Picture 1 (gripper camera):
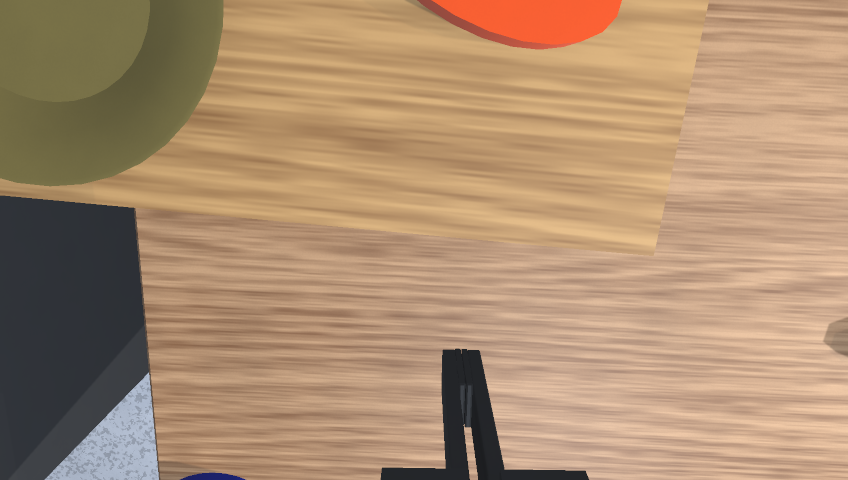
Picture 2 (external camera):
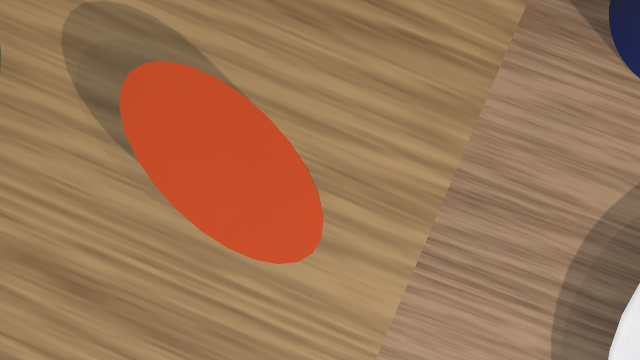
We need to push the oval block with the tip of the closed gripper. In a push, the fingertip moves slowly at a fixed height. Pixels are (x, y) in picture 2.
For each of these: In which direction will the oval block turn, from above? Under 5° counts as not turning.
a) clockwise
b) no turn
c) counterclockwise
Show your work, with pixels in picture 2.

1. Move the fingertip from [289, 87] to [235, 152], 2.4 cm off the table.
Center of mass: [225, 163]
Looking along the push, its line passes 0.2 cm left of the center of mass.
That leaves almost no lever to turn it.
Answer: b
